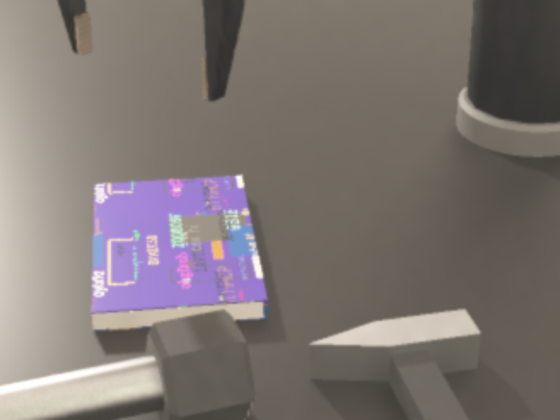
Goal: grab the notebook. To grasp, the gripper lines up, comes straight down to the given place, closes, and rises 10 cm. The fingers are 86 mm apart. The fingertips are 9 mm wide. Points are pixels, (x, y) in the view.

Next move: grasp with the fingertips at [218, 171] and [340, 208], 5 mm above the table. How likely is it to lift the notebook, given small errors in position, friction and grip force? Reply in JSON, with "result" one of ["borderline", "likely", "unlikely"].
{"result": "unlikely"}
